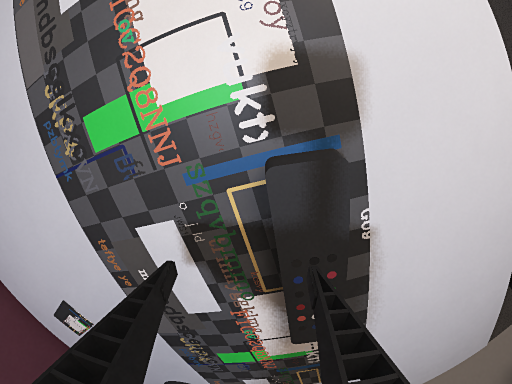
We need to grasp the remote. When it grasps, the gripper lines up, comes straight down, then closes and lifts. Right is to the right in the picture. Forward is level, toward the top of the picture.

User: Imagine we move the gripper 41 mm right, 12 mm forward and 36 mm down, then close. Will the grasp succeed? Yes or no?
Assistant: Yes

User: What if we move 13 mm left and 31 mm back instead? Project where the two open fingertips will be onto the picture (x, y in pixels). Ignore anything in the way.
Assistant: [167, 302] and [279, 309]

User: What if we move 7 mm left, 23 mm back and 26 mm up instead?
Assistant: [160, 330] and [293, 340]
